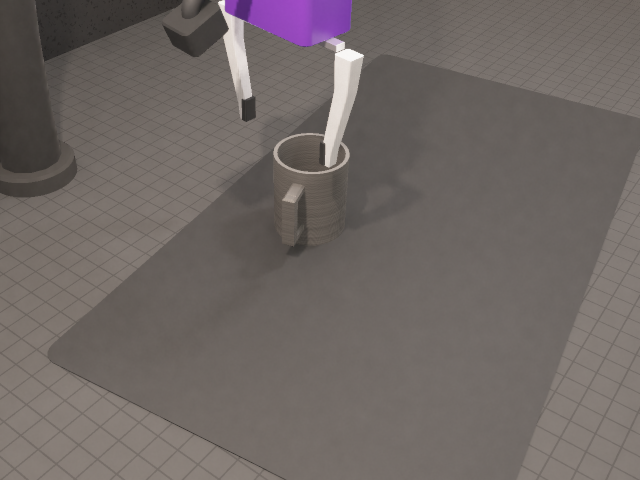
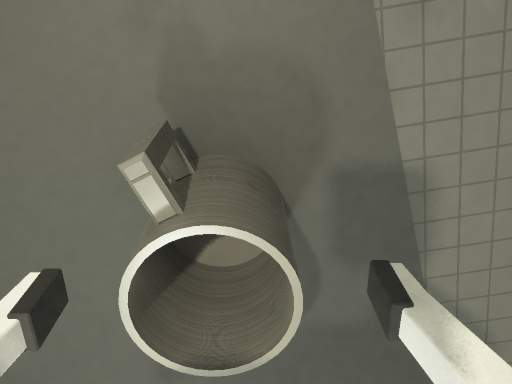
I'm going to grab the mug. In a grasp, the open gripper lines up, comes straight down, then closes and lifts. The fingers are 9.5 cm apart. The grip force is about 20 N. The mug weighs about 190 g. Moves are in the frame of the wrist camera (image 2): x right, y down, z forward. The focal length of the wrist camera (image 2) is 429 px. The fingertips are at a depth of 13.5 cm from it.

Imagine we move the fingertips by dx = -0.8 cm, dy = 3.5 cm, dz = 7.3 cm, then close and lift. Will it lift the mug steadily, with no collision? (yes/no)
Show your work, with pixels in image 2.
Open fingertips: (116, 324) and (312, 318)
Their height above the table: 5.4 cm
Way in: clear.
The fingers overlap it by 3.0 cm from their tips.
They meet a corner or a slope.
That's too steep for friction to hold.
Answer: no

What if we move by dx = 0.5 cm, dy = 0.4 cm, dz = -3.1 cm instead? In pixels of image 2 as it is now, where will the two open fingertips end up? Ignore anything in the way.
(28, 329) and (421, 318)

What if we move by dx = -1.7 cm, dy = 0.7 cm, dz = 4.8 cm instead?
(75, 277) and (298, 271)
